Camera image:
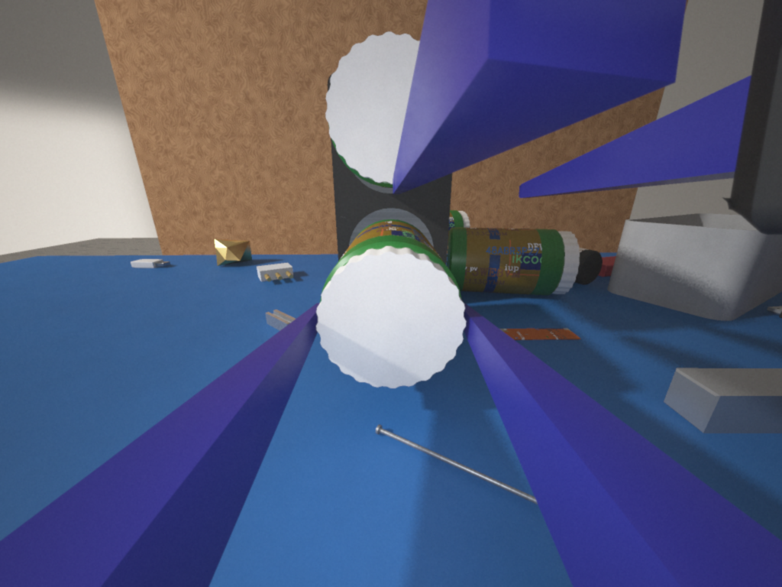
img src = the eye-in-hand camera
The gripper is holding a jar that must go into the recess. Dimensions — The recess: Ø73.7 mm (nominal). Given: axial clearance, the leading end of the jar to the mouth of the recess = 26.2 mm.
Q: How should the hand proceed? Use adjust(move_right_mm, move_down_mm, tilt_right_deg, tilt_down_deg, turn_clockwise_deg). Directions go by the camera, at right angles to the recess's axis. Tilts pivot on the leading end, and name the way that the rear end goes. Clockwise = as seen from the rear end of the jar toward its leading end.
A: adjust(0.1, -2.0, 0, 0, 0)
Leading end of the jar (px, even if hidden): (390, 262)
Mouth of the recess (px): (391, 252)
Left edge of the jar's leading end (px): (351, 262)
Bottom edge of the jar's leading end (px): (390, 298)
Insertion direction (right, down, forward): [0.00, -0.34, 0.94]
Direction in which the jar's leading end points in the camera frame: [0.00, -0.34, 0.94]
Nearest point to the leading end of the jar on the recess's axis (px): (391, 259)
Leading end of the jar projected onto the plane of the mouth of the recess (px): (390, 254)
